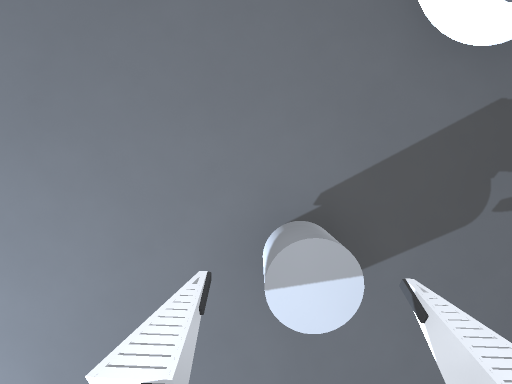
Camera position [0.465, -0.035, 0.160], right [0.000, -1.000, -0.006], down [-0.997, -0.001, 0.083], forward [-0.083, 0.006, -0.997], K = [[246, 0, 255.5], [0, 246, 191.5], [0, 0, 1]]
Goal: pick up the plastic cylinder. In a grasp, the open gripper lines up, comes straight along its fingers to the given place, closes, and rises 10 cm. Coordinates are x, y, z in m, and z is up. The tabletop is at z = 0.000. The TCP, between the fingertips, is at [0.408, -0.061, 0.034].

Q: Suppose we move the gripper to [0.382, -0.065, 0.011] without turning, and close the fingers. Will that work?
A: No

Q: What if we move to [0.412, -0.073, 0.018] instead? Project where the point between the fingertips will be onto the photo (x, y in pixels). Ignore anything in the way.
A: [321, 259]

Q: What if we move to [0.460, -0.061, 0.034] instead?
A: [307, 180]

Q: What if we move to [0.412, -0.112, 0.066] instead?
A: [449, 304]

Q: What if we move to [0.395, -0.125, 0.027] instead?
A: [416, 294]

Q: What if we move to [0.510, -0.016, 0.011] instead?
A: [224, 93]
